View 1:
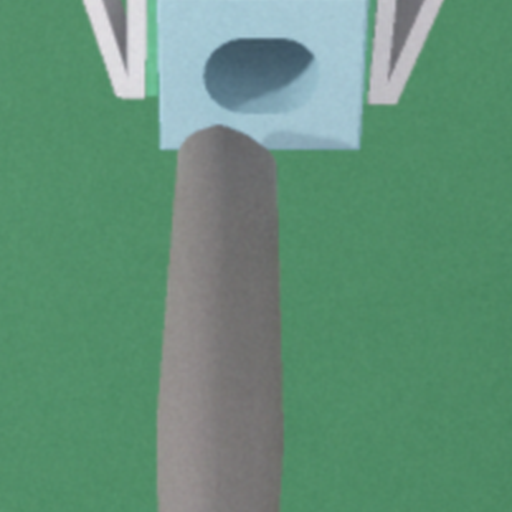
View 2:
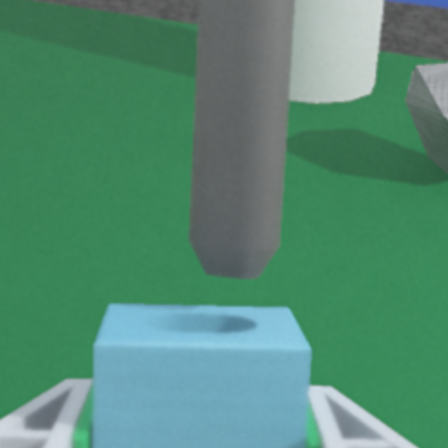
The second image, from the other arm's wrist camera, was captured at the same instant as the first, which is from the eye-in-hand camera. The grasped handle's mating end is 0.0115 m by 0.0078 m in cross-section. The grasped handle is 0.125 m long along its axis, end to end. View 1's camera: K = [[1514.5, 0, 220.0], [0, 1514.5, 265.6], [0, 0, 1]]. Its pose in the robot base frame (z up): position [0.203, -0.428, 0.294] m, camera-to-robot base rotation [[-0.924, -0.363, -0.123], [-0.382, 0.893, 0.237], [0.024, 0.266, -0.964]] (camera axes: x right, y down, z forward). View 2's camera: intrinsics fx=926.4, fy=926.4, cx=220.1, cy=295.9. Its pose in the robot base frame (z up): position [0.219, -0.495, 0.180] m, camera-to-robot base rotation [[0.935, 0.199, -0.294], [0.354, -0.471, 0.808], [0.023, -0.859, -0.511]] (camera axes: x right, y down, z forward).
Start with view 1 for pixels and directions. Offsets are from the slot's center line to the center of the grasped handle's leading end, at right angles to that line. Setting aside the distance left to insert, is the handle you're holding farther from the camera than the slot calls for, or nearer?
Farther

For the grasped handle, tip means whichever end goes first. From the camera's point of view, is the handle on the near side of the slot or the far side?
The far side.

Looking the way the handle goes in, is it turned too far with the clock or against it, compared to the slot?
With it

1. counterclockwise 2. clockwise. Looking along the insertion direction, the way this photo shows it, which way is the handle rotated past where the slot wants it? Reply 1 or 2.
2

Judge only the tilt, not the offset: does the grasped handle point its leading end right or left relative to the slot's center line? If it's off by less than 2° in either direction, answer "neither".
neither

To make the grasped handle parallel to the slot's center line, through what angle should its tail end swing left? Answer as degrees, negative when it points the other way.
-1

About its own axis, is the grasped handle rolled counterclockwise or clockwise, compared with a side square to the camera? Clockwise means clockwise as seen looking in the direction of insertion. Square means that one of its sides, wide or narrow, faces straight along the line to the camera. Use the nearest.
Clockwise

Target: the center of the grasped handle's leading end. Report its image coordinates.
(228, 145)

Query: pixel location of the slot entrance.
(261, 76)

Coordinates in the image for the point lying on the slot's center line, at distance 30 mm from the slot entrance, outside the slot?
(268, 217)

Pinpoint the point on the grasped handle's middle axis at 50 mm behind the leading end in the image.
(220, 439)

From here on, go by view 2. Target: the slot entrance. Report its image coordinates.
(201, 322)

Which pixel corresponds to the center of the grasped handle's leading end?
(231, 274)

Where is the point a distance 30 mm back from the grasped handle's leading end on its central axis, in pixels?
(245, 25)

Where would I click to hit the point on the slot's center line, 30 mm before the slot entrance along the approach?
(209, 62)

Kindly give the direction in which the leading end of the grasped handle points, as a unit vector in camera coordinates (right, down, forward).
[-0.05, 0.98, 0.19]

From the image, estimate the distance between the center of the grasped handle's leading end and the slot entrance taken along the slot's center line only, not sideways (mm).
4.7 mm

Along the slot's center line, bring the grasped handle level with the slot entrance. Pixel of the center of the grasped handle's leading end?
(230, 311)

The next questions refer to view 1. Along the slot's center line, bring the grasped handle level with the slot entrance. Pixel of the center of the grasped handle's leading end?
(227, 125)
